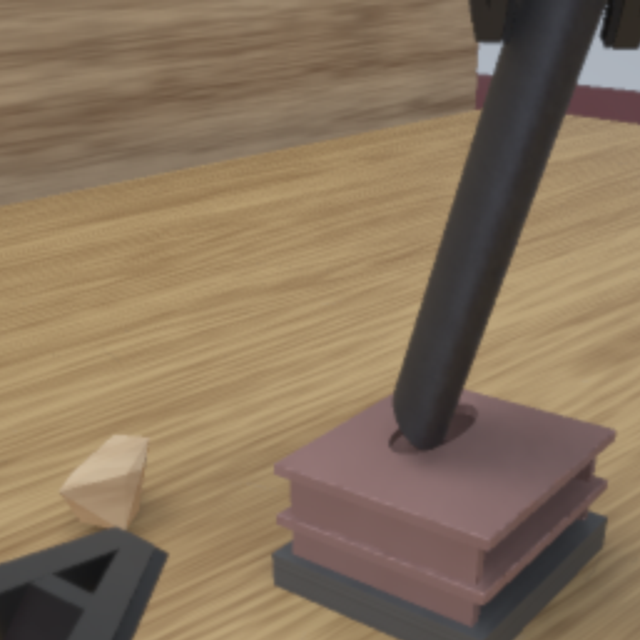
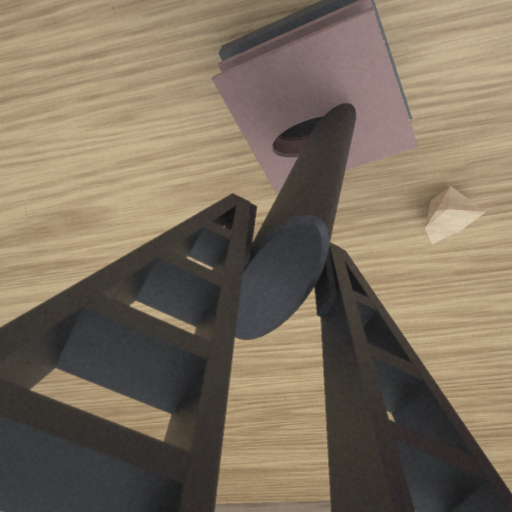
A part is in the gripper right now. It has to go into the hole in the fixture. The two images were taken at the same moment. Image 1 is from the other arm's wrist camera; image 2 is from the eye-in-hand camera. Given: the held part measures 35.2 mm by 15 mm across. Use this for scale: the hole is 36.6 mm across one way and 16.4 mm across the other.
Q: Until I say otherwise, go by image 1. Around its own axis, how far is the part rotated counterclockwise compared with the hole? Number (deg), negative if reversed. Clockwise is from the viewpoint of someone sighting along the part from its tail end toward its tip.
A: 37

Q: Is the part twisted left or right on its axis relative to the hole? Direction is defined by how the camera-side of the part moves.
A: right

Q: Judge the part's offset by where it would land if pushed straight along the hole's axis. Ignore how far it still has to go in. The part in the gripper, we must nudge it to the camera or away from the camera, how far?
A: Away from the camera, 7 mm.

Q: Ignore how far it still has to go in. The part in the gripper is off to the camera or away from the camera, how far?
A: To the camera, 7 mm.

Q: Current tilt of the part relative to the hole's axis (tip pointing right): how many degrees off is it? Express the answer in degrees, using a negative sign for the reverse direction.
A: -14

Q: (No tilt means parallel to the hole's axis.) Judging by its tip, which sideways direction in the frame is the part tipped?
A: Left

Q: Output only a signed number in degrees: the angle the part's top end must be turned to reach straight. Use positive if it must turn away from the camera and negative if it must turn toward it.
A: 8

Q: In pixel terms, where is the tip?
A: x=419, y=413

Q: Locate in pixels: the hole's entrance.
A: x=434, y=427

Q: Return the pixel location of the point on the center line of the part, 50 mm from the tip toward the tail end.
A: x=481, y=229

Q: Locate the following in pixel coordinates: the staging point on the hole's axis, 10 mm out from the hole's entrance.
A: x=436, y=392

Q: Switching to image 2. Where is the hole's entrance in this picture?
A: x=310, y=137

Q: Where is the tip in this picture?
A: x=328, y=139

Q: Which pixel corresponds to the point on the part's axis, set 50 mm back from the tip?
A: x=312, y=180

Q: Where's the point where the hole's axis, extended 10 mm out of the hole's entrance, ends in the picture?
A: x=310, y=149

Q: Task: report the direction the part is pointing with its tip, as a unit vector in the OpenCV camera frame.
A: [0.20, -0.38, 0.90]

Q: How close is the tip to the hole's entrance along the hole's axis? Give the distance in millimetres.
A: 7 mm

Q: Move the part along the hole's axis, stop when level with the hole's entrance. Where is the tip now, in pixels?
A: x=327, y=131

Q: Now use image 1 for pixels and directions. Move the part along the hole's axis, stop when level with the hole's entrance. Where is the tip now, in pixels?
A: x=418, y=438
